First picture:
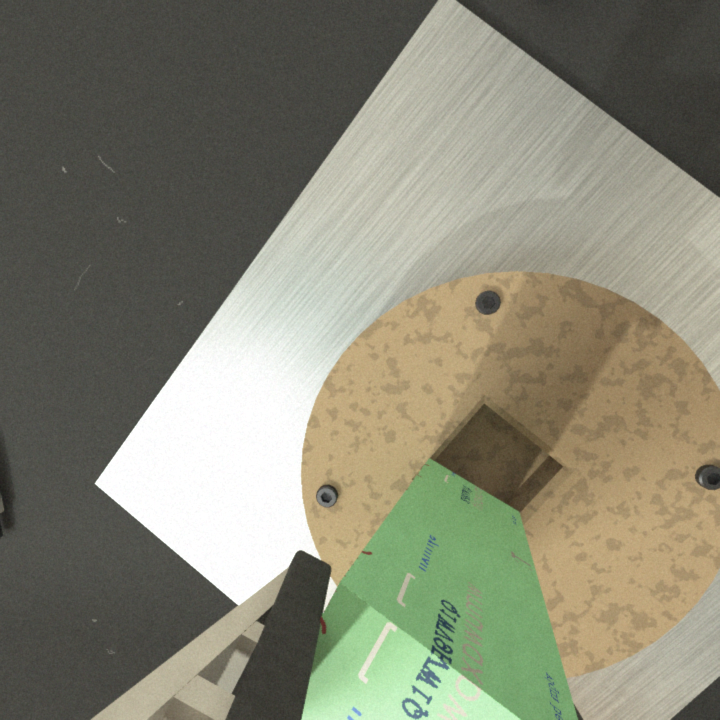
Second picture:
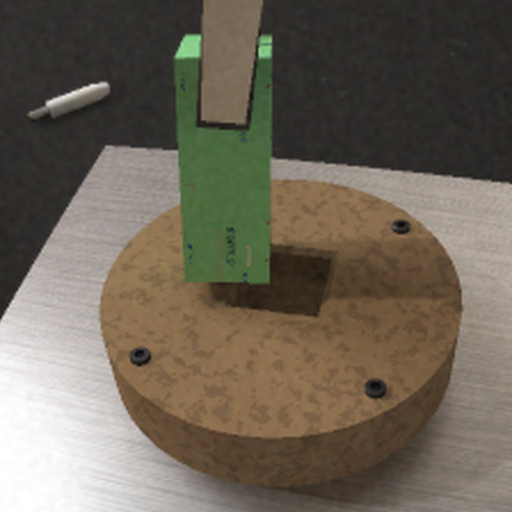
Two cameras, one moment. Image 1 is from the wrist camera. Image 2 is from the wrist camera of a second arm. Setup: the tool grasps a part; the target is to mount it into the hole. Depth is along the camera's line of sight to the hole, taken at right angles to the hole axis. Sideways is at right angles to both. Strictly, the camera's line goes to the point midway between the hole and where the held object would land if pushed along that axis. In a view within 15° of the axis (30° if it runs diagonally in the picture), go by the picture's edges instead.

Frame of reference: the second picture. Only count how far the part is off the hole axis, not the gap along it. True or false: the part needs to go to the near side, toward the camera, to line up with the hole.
True

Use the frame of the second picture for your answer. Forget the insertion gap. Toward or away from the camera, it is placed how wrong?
Too far away from the camera

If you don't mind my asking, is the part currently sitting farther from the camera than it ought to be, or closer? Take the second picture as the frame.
farther

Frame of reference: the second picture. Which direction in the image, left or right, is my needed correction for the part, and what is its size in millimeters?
Right, 17.0 mm

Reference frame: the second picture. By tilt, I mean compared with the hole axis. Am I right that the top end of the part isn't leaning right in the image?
No

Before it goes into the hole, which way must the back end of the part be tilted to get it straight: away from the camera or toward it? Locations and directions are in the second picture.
The back end must be tilted 13° toward the camera.

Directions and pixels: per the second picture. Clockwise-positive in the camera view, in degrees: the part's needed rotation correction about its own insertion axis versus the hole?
12°
